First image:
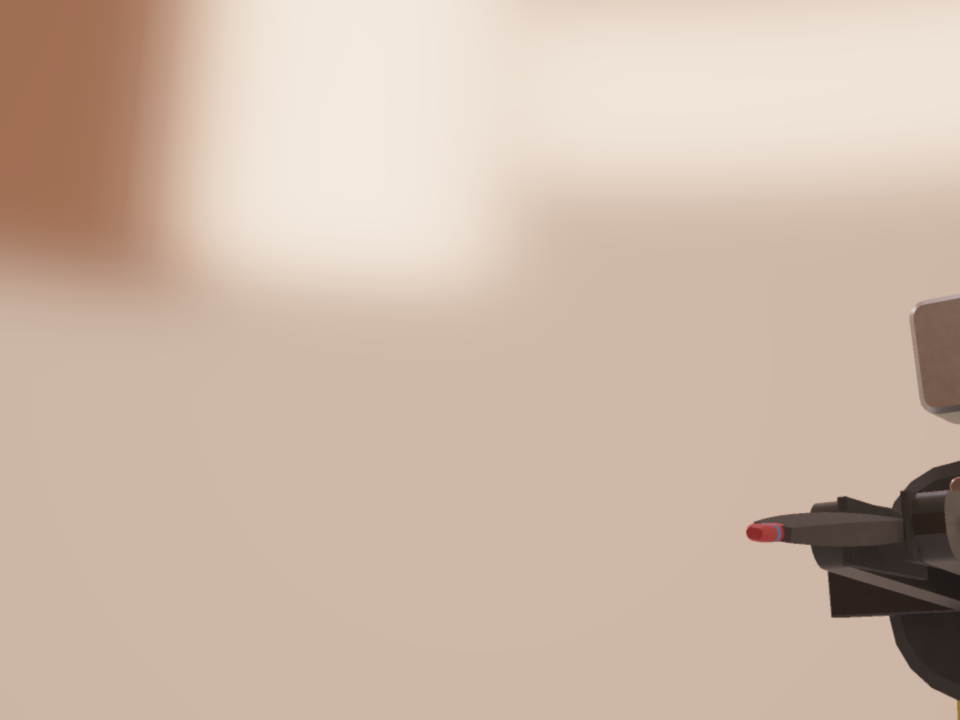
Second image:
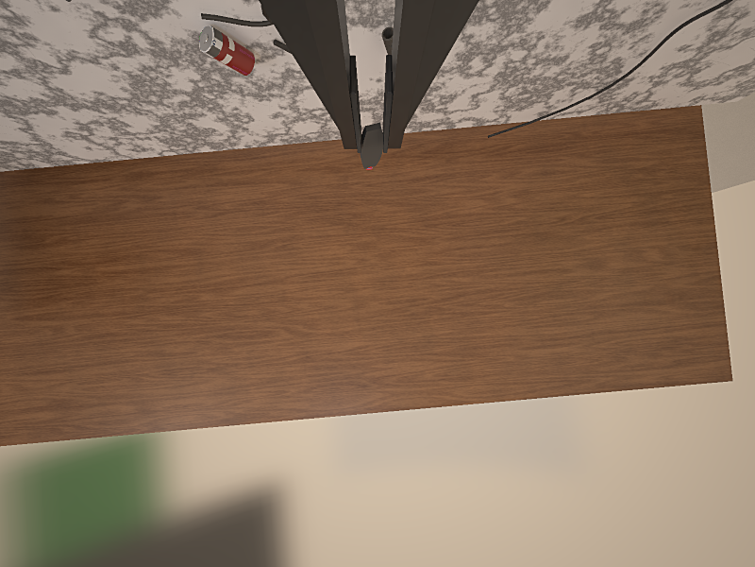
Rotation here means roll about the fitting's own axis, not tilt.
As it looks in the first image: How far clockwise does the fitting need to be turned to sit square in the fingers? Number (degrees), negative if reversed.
-13
